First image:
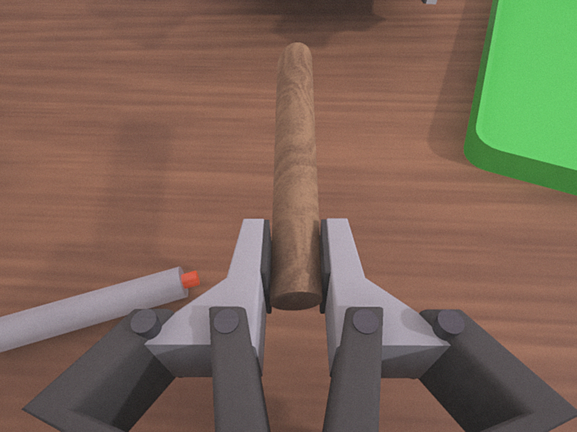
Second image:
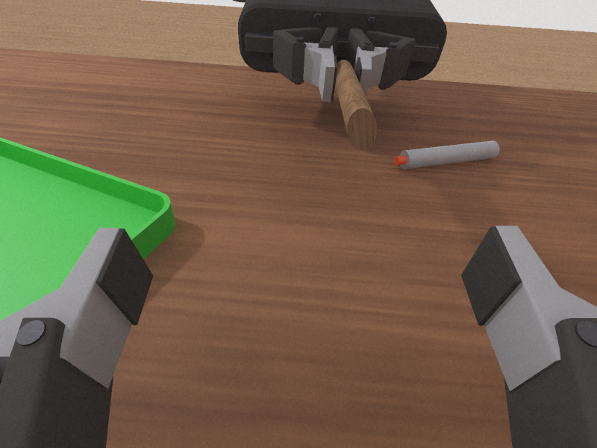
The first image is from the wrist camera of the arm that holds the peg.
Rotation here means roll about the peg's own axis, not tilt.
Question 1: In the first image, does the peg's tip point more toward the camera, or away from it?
away
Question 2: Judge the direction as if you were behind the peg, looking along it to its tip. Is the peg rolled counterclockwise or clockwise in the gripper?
clockwise
